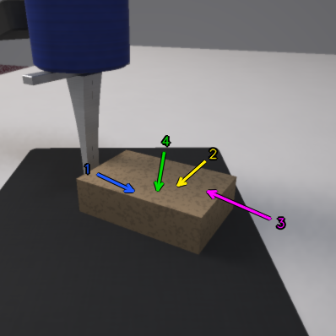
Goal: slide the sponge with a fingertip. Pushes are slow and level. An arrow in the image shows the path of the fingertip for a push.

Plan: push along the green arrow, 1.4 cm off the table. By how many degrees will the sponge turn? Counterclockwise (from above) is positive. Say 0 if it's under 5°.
0

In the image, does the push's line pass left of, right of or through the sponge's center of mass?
Through it

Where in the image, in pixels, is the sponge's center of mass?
(156, 194)
